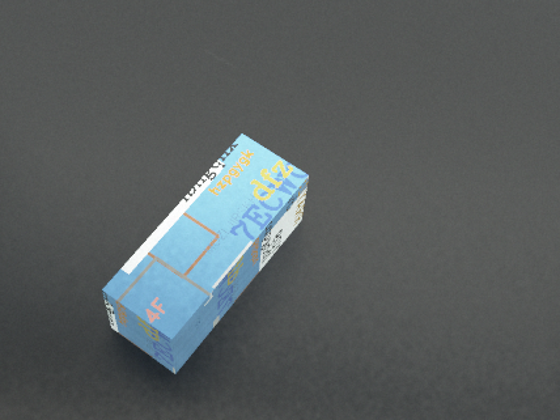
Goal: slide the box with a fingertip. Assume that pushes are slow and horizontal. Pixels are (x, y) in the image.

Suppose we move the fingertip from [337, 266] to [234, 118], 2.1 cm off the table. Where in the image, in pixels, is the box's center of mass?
[209, 252]

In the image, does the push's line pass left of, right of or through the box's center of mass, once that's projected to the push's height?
Right of it

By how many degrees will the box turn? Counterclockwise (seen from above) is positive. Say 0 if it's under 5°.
43
